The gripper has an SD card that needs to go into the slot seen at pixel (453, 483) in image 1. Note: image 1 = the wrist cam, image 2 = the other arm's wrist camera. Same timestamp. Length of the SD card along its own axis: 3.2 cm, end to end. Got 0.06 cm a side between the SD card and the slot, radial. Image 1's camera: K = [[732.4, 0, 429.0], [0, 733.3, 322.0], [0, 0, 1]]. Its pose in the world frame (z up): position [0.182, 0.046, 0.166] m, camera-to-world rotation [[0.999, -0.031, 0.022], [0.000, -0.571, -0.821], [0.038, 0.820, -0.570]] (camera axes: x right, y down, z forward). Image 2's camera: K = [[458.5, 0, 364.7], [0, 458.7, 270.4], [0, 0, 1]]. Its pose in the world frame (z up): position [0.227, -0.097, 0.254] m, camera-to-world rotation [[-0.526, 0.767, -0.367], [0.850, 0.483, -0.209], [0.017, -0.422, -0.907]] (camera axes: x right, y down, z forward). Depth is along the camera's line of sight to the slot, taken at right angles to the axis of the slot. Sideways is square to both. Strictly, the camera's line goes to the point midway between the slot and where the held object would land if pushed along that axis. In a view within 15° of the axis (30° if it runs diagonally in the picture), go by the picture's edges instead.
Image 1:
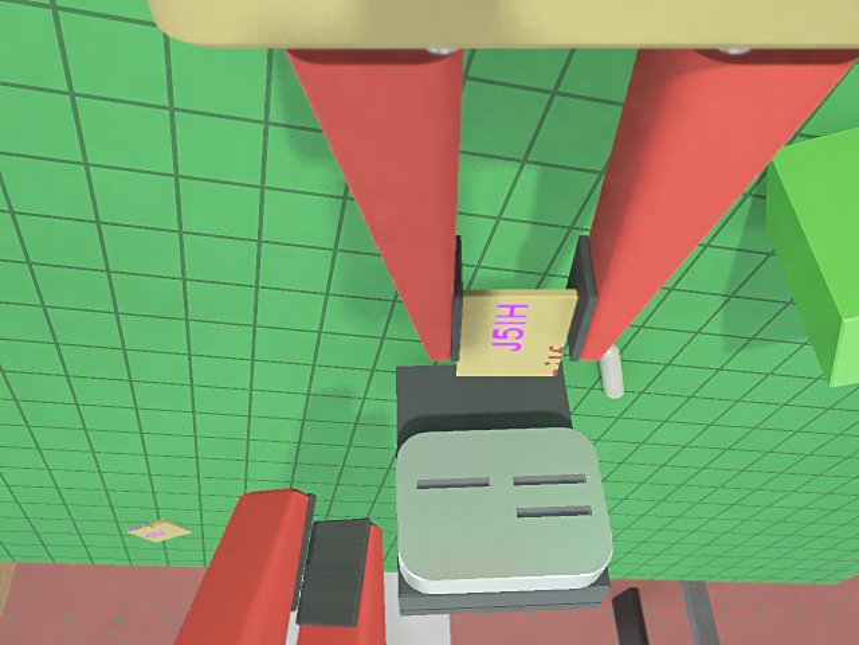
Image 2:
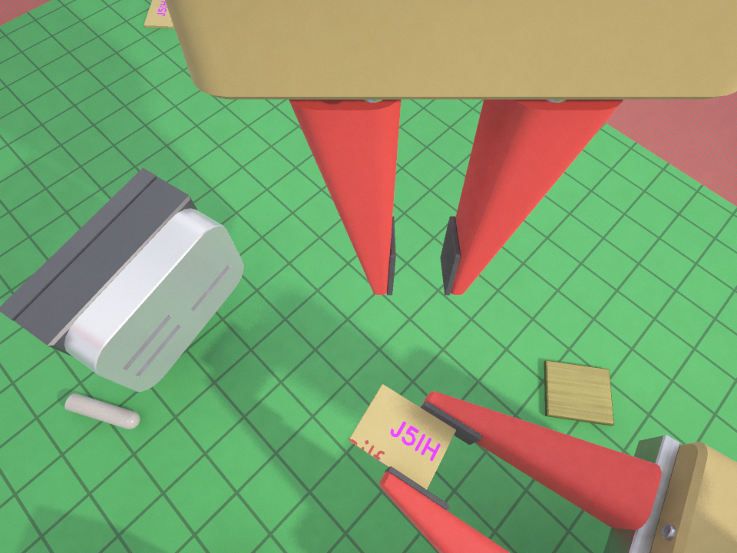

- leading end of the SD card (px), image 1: [505, 372]
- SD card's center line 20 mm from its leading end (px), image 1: [513, 325]
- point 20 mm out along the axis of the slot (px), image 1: [454, 458]
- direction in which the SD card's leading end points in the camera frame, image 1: [0.00, 0.57, 0.82]
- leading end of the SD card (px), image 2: [365, 411]
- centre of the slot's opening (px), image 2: [211, 287]
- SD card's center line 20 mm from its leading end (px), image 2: [412, 441]
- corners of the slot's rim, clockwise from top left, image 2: [228, 263], [230, 266], [193, 311], [190, 308]
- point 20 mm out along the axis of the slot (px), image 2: [247, 309]
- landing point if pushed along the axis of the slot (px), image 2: [190, 298]
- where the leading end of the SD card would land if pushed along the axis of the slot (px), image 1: [484, 503]

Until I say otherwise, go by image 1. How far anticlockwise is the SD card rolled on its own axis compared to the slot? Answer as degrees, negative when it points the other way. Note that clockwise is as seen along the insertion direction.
-2

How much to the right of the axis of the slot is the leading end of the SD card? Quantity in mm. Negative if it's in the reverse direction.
11.2

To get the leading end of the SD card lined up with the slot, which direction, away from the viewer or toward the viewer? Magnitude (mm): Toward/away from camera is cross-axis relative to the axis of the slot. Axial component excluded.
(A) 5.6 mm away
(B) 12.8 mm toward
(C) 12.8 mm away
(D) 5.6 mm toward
A

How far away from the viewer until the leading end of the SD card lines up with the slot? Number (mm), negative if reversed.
5.6
